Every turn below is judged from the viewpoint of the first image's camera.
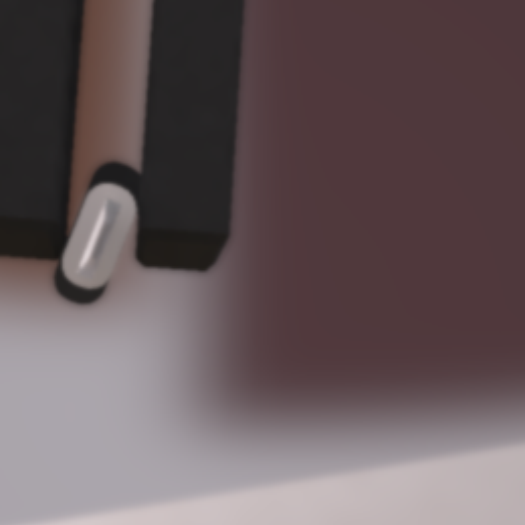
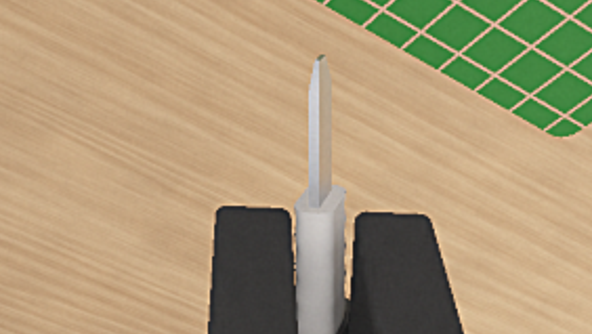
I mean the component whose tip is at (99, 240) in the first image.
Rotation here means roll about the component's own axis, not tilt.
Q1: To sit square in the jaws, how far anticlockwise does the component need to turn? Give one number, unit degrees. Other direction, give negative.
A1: +18
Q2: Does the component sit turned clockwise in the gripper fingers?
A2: Yes
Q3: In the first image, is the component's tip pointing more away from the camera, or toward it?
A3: Toward
